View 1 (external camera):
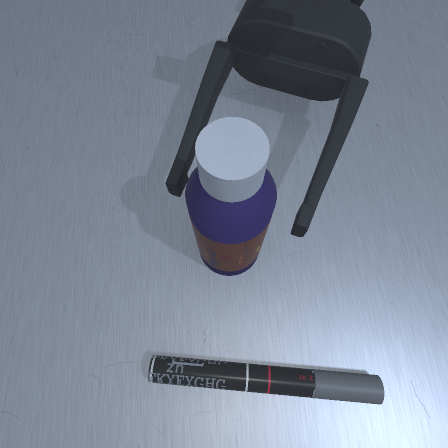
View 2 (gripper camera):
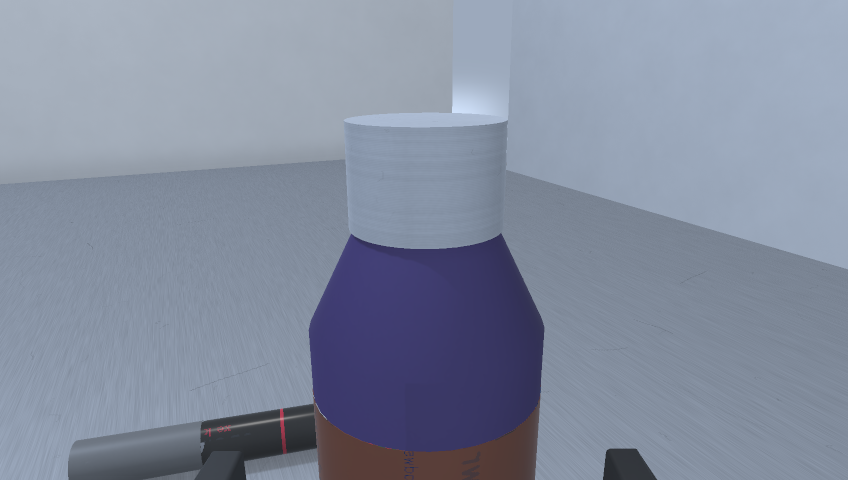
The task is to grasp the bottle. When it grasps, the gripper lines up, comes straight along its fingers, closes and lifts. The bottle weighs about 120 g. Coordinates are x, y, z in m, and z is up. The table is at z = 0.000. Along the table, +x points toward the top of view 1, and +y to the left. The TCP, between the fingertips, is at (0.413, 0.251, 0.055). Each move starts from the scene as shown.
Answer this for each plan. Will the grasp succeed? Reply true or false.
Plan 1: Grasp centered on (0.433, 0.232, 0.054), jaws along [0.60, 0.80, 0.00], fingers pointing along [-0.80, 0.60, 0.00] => false
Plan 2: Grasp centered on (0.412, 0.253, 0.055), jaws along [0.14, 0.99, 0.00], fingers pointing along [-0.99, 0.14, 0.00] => true
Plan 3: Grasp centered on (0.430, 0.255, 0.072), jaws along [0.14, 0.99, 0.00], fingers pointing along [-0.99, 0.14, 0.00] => false
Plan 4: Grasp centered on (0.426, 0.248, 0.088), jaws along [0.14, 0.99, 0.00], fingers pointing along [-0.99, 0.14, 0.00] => false
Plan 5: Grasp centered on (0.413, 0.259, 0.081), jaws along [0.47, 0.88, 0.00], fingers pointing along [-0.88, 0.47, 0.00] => true
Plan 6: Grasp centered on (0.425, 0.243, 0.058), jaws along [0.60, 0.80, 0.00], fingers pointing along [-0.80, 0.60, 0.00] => false
